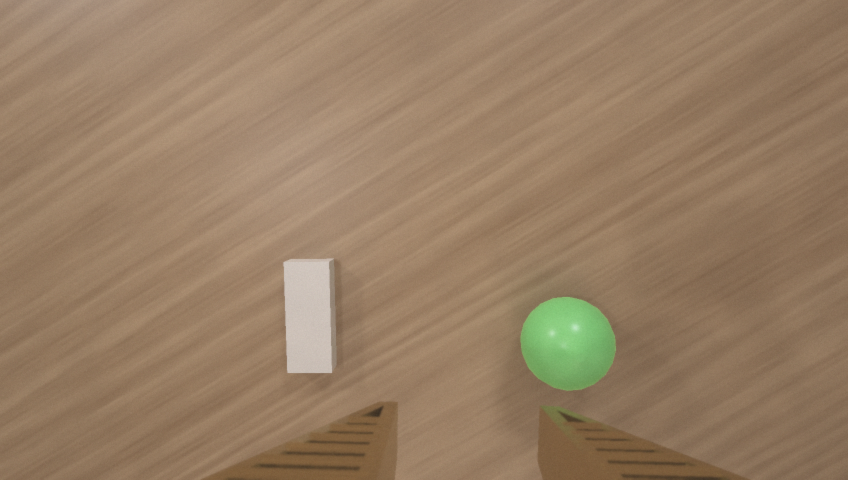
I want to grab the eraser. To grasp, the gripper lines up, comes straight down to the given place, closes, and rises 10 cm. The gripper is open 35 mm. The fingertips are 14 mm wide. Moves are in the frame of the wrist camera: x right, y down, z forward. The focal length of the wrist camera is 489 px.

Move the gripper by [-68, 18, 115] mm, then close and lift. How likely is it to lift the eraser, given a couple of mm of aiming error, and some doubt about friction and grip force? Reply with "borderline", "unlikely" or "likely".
likely

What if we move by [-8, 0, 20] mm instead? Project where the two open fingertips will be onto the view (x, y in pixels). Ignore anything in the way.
[372, 402] and [492, 405]

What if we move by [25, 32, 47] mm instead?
[477, 468] and [578, 471]

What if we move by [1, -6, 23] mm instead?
[406, 380] and [524, 383]
